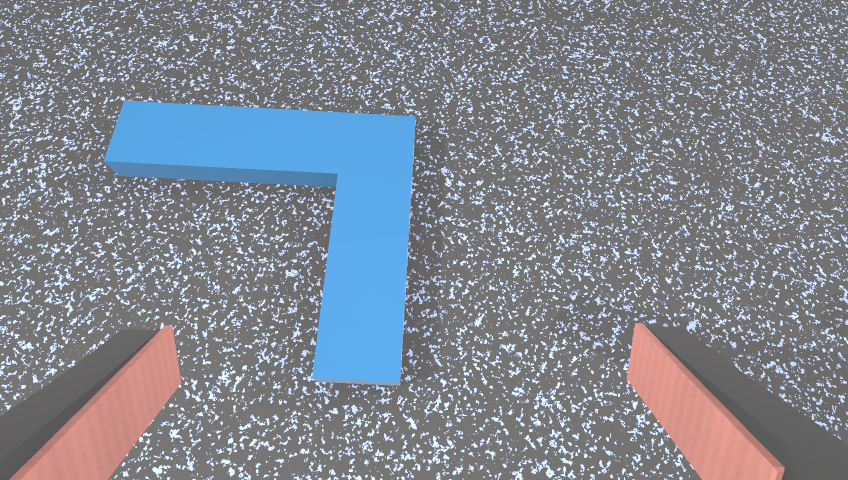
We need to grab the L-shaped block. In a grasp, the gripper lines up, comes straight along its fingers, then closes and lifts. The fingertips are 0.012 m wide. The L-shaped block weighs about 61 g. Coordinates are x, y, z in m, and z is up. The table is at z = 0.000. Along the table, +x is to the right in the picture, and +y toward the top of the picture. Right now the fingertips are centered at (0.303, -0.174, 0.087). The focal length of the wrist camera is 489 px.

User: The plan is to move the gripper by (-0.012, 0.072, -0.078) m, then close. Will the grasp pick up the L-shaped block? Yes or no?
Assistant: Yes

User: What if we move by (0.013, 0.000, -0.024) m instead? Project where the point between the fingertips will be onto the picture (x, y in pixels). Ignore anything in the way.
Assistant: (461, 370)

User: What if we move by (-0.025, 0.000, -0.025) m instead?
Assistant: (303, 369)

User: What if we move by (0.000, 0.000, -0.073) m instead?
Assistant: (407, 390)

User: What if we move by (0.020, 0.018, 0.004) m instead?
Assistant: (508, 260)
